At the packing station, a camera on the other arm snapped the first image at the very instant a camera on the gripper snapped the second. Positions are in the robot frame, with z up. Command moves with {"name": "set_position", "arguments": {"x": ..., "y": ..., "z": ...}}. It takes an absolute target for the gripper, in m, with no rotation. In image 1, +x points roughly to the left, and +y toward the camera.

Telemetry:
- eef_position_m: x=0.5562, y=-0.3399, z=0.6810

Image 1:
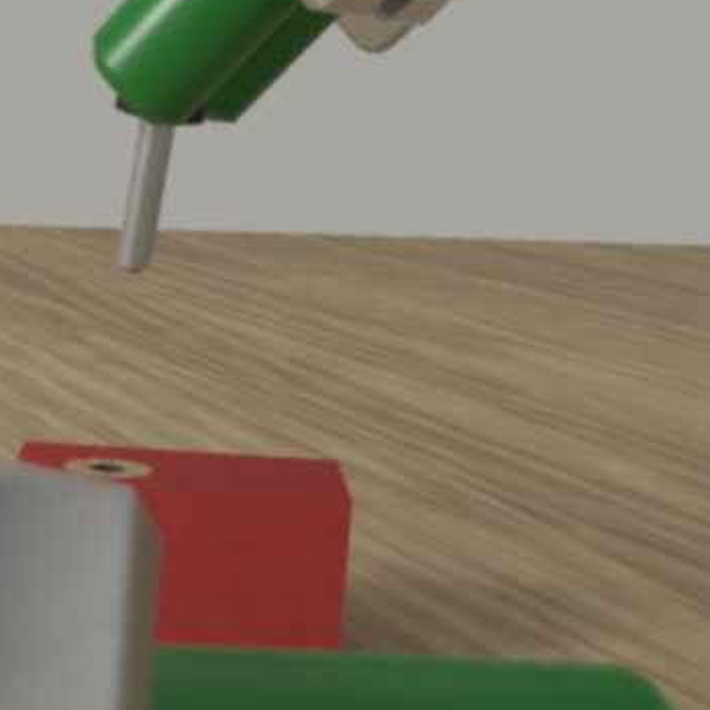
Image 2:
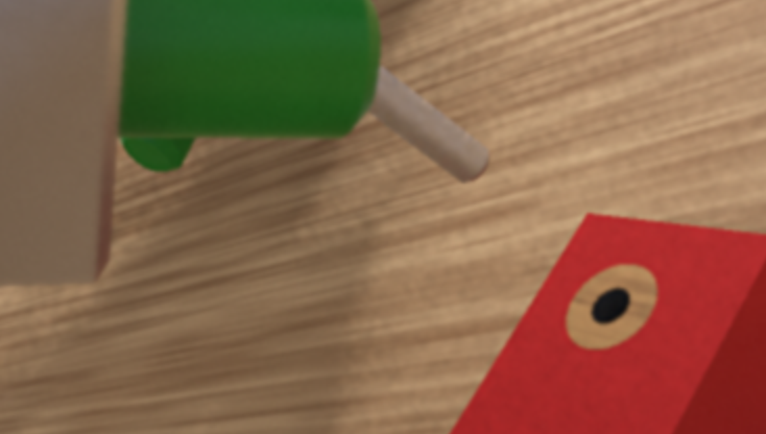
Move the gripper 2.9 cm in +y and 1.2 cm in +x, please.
{"name": "set_position", "arguments": {"x": 0.5682, "y": -0.3109, "z": 0.6810}}
